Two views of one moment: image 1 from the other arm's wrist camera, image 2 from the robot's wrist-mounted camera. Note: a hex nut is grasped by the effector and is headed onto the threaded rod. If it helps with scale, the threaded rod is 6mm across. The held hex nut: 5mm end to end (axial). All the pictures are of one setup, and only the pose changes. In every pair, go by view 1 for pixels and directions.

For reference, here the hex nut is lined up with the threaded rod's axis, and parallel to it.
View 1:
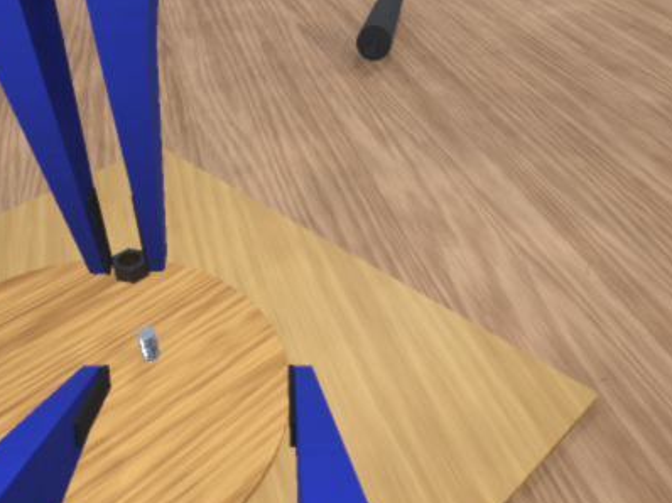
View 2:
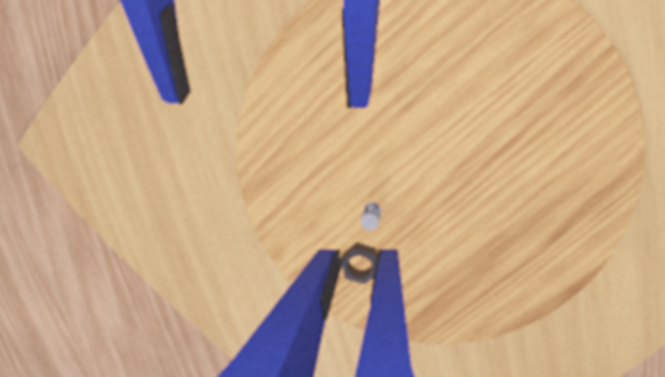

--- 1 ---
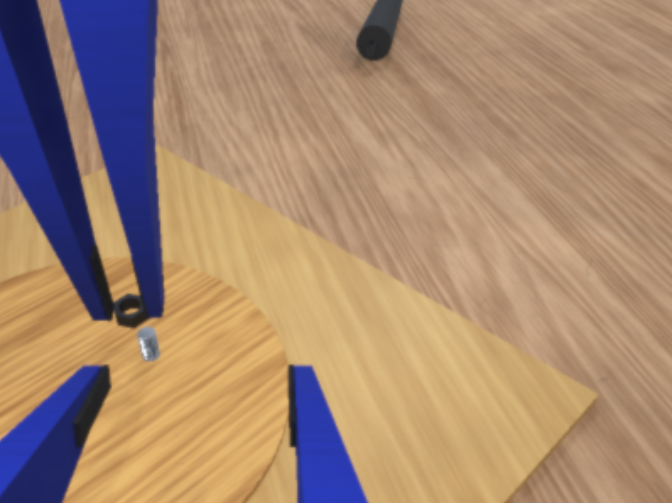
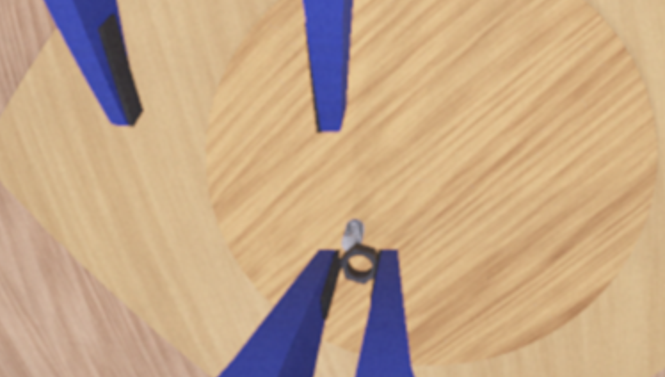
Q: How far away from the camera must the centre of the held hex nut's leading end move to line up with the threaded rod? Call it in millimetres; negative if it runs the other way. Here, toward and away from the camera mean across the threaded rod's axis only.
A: -2.3
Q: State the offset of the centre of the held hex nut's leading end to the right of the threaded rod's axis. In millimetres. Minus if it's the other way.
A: -3.0
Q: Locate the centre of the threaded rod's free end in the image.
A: [146, 332]
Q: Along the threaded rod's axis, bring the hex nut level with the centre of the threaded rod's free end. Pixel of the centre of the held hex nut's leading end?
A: [135, 329]

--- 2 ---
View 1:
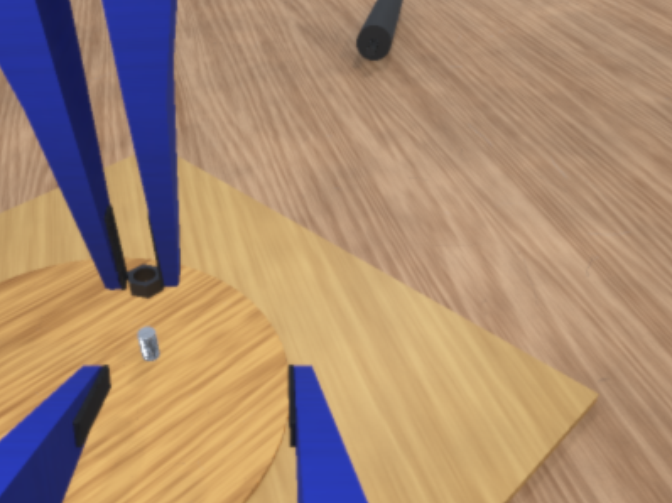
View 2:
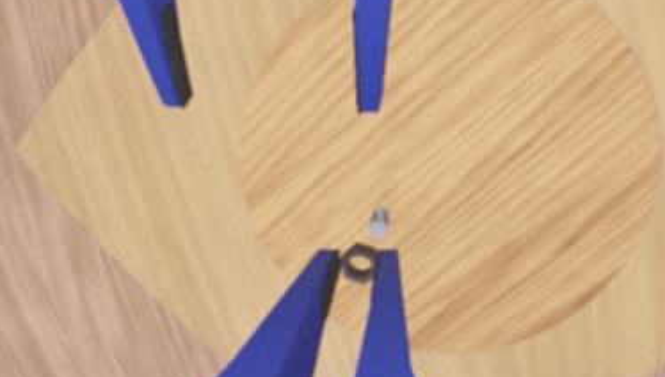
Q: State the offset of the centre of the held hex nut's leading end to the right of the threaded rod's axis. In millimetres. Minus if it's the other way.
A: +3.1
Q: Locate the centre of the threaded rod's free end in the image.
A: [146, 332]
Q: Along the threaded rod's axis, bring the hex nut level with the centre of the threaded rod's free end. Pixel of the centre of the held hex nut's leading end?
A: [156, 331]

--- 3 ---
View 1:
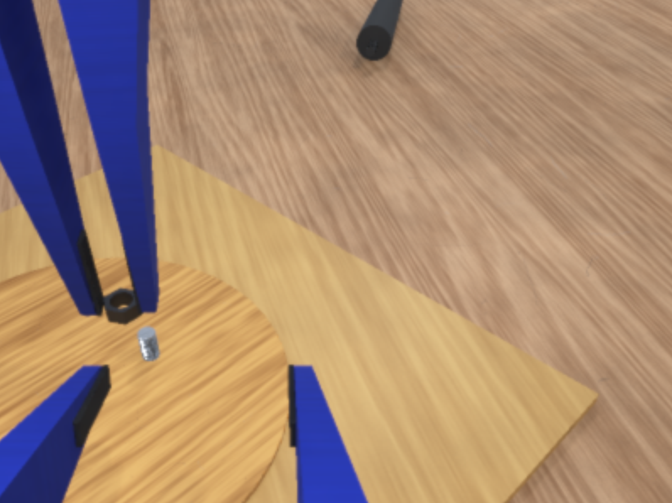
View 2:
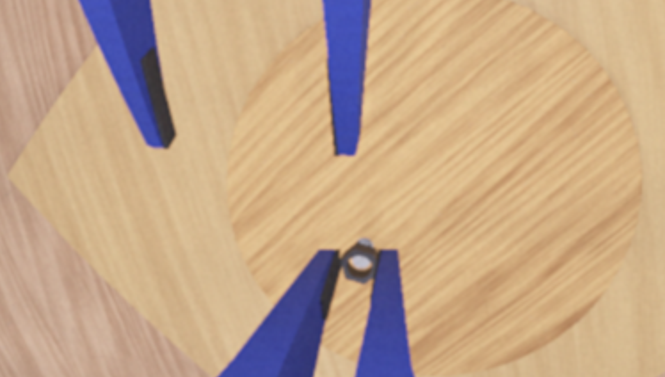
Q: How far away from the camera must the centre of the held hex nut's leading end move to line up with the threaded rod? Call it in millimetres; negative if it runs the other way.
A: +8.8
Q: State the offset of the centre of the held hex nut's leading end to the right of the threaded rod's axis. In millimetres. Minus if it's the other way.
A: -4.9
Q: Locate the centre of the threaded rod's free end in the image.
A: [146, 332]
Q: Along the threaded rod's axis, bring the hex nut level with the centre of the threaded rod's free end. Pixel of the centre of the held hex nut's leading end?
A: [135, 355]

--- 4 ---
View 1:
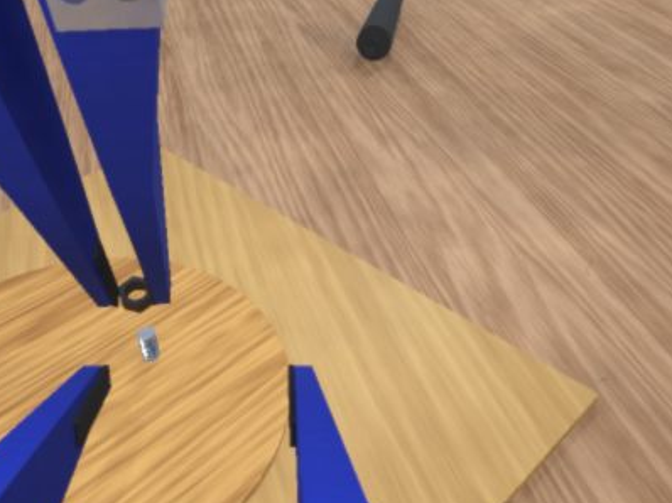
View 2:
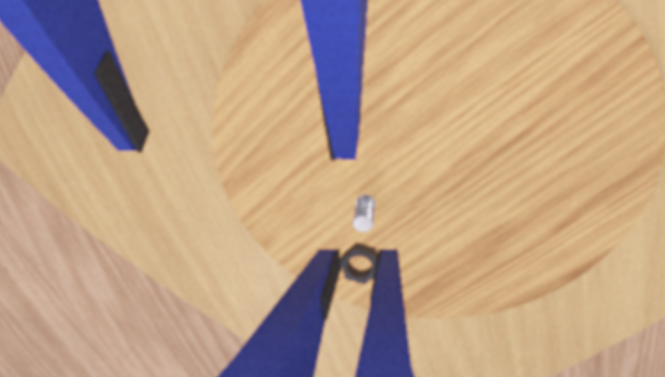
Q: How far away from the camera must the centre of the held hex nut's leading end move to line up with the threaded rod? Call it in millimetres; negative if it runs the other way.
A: -1.9
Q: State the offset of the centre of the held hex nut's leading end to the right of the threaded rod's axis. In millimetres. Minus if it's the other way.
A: 0.0
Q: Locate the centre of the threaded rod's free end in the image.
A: [146, 332]
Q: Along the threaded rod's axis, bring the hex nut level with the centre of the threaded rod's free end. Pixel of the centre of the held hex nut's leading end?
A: [145, 328]
